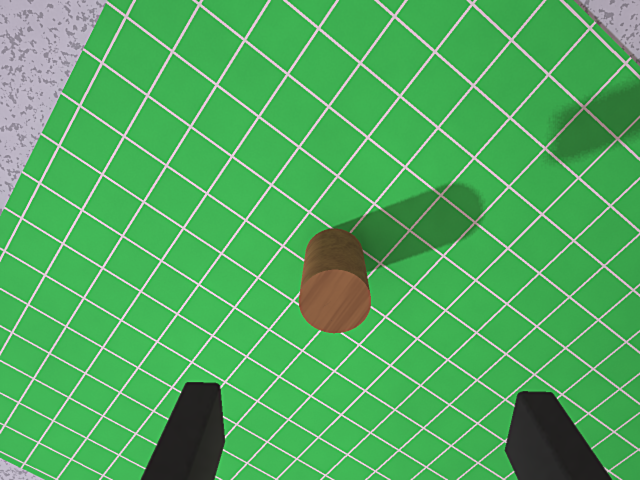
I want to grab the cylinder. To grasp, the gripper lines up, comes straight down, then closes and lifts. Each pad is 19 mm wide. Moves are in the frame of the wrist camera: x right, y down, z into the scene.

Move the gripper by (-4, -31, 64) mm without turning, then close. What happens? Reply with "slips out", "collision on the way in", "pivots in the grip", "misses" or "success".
success

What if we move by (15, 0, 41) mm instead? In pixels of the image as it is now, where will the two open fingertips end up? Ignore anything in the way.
(296, 363) and (502, 369)

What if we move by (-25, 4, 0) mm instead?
(120, 430) and (404, 438)

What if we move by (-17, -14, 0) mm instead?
(151, 355) and (436, 363)

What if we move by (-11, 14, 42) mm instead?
(218, 405) and (420, 411)
